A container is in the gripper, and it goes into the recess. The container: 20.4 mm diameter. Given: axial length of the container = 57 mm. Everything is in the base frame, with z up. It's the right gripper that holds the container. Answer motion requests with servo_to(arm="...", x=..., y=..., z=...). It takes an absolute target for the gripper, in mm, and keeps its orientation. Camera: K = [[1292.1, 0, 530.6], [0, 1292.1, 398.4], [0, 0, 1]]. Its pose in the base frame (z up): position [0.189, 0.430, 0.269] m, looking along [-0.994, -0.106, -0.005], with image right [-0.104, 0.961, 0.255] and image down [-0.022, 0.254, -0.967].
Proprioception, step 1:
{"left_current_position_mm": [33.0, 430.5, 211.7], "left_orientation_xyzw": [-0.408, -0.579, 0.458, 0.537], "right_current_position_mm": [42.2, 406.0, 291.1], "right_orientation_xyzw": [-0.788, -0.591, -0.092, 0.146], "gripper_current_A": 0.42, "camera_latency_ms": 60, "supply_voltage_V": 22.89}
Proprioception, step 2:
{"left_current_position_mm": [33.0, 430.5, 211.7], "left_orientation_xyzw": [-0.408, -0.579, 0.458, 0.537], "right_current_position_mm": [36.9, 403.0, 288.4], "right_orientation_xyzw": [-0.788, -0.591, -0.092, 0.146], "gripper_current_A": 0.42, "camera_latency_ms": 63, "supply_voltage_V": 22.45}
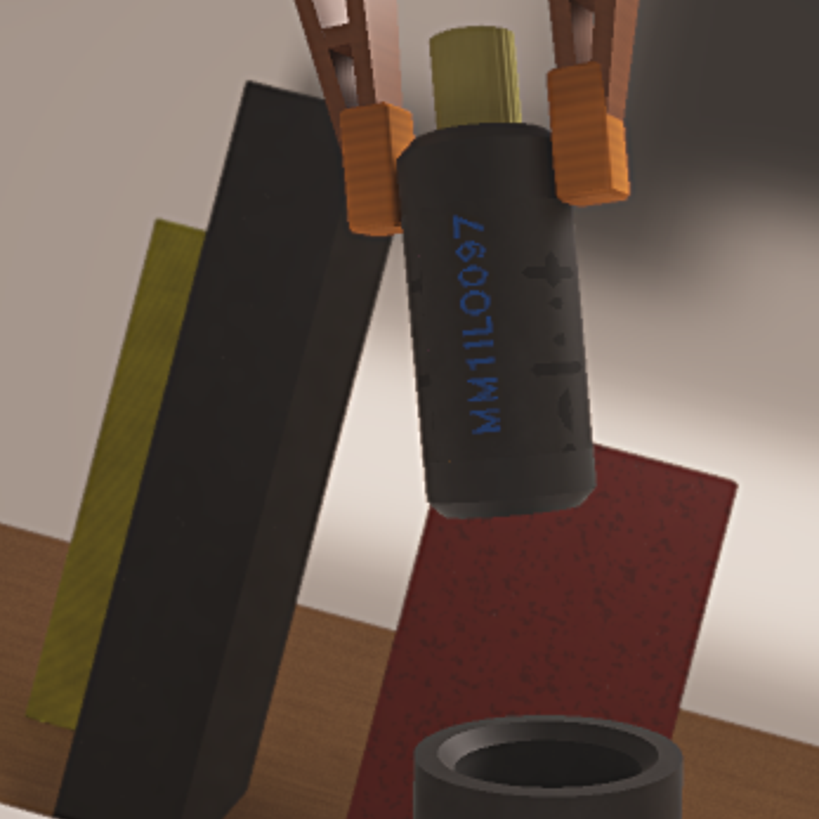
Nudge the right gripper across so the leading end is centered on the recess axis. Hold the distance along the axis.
servo_to(arm="right", x=36.1, y=407.2, z=289.5)

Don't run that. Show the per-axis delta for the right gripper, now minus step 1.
[-5.3, -3.0, -2.7]
